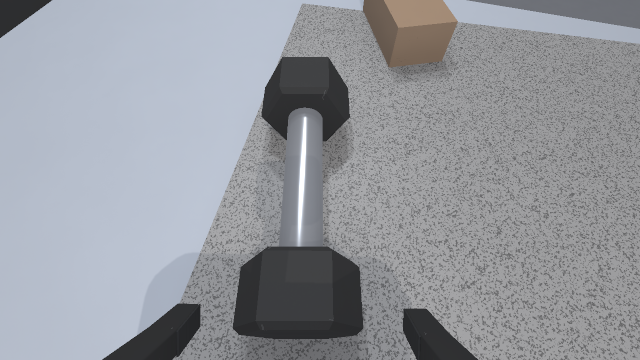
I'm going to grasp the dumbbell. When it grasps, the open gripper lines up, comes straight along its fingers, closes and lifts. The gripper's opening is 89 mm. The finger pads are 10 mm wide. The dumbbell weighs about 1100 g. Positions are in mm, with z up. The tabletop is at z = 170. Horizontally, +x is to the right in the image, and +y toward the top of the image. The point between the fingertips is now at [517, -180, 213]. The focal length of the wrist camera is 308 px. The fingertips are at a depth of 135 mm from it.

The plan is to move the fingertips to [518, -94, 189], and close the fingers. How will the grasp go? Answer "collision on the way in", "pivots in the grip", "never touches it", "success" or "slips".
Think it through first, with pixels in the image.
Open fingertips: [240, 177] and [377, 180]
Their height above the table: 19 mm
Way in: clear.
The fingers overlap it by 27 mm from their tips.
Width at the pads: 23 mm
Once gripped, the pads press on it head-on.
Weight: about 1100 g
Center of mass: [303, 181]
The pads can hold that.
Answer: success
